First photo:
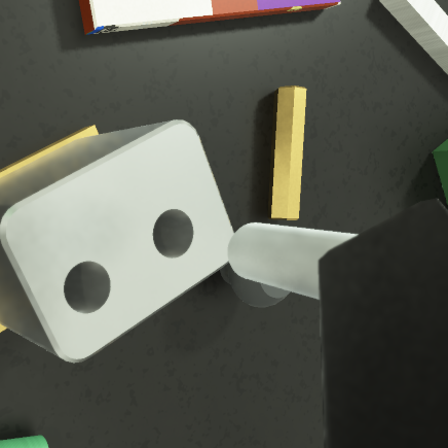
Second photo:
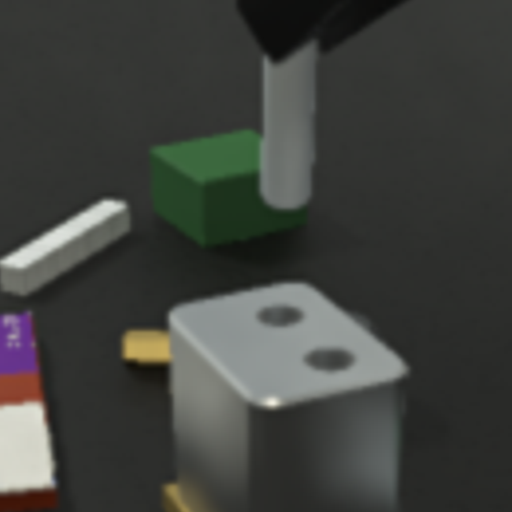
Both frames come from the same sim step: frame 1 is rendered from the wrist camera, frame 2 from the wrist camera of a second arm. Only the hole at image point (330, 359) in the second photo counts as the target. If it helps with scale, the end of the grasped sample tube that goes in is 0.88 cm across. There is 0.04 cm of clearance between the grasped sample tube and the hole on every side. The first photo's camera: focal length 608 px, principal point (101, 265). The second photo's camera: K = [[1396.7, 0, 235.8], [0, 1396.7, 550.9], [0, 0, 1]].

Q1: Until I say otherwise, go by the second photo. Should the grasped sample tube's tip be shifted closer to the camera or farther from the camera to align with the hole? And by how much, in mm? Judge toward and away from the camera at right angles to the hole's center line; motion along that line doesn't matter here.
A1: Closer, 15.8 mm
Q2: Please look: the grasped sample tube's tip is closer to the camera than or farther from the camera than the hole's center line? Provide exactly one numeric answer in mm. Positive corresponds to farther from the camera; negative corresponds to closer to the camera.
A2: +15.8
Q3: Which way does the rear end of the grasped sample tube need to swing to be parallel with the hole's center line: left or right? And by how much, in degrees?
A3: Left, 1°
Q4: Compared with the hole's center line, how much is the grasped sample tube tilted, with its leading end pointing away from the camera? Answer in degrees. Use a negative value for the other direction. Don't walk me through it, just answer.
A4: +11
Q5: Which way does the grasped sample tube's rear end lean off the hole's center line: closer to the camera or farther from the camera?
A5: Closer
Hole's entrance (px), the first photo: (87, 287)
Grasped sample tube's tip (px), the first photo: (249, 250)
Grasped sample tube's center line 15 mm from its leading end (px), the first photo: (310, 262)
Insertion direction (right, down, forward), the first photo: [-0.47, -0.10, 0.88]
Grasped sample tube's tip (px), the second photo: (286, 197)
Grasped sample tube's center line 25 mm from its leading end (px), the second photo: (289, 65)
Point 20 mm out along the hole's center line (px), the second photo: (332, 255)
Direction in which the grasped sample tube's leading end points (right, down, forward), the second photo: [0.00, 0.71, 0.71]
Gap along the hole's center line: 24.6 mm
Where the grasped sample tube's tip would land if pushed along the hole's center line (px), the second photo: (286, 321)
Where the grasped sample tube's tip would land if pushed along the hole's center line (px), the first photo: (161, 240)
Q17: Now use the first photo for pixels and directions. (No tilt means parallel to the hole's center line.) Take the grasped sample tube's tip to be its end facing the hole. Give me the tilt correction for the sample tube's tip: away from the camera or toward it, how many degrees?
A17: Toward the camera, 10°
